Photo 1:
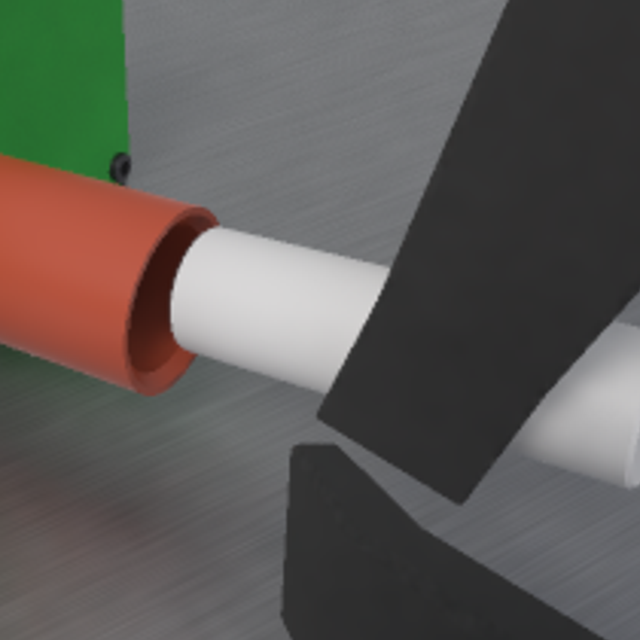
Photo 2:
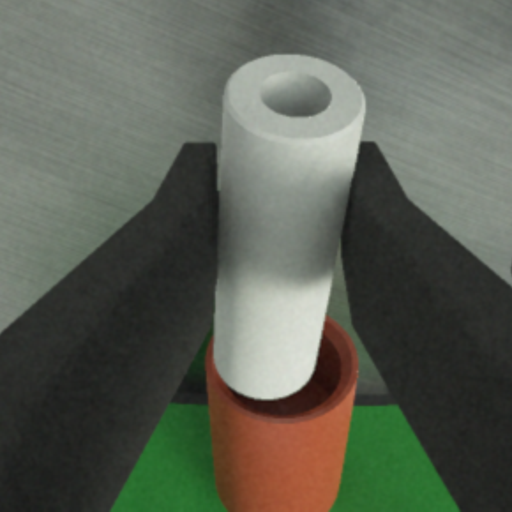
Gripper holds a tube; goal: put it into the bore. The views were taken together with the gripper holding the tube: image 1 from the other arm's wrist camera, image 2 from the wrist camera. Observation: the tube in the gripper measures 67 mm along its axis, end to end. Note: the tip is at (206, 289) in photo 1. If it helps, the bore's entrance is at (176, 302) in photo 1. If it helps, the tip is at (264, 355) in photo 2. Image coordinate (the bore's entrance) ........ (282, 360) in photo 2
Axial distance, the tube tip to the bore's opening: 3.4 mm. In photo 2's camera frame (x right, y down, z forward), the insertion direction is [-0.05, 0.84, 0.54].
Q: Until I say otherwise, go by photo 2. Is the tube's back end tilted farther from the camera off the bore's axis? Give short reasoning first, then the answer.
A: If it were straight, the tube would be seen about 37° from end-on
It's seen about 33° from end-on
Its back end leans 37 - 33 = 4° closer to the camera, so its tip points farther from the camera
Final answer: no

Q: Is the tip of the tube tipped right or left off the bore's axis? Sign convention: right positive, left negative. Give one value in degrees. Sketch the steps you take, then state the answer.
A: Tip at (264, 355)
50 mm back along its center line: (285, 180)
If it were straight, that would be at (268, 166)
The difference has a component of 17.4 px right
At about 6.38 px/mm, that's 17.4 / 6.38 = 2.7 mm
Its back end leans asin(2.7 / 50) = 3° that way, so its tip points left
Final answer: -3

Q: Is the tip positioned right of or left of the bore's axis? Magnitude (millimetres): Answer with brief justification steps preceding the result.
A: Tip at (264, 355), bore at (282, 360)
Gap along the axis ≈ 3.4 mm
Pushed straight in, it lands at (264, 365)
Its miss has a component of 17.6 px left
Scale that way ≈ 4.92 px/mm
Offset = 17.6 / 4.92 = 3.6 mm
Final answer: left, 3.6 mm

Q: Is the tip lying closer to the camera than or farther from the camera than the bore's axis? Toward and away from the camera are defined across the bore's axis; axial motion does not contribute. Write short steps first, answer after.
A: Photo 2: tip at (264, 355), bore at (282, 360)
Photo 1: tip at (206, 289), bore at (176, 302)
Let g be the gap along the axis, d the offset away from photo 2's camera, and s the offset to the right in photo 2
s ≈ -3.6 mm
In photo 2 it looks 0.8 mm out along the axis: 0.59 g + 0.81 d + 0.01 s = 0.8
In photo 1 it looks 3.9 mm out along the axis: 0.9 g + 0.26 d - 0.35 s = 3.9
Solving: g = 3.3 mm, d = -1.4 mm
Final answer: closer
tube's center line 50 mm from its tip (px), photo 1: (521, 376)
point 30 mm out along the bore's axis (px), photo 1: (354, 357)
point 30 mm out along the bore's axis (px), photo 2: (286, 261)
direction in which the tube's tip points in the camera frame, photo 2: [-0.11, 0.80, 0.59]
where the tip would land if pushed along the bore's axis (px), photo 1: (188, 284)

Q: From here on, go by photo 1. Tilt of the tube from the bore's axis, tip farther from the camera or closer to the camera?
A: farther
